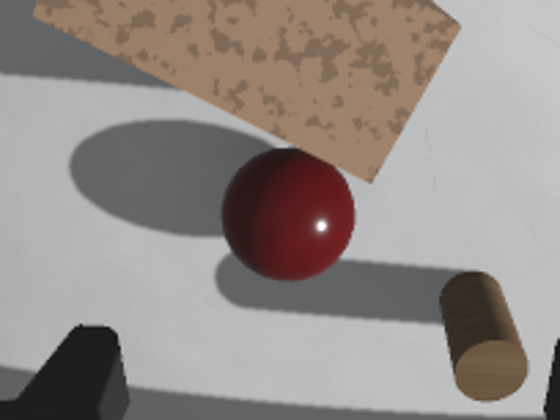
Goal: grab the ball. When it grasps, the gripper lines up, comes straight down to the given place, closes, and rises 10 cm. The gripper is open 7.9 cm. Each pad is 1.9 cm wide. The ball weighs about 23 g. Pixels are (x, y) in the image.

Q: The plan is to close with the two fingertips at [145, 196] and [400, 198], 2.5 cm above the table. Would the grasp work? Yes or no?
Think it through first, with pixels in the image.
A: Way in: clear.
The fingers overlap it by 1.7 cm from their tips.
Width at the pads: 4.0 cm
Once gripped, the pads press on it about 10° from head-on.
Weight: about 23 g
Center of mass: [288, 214], 0.8 cm horizontally from the middle of where it's gripped
The pads can hold that.
Answer: Yes
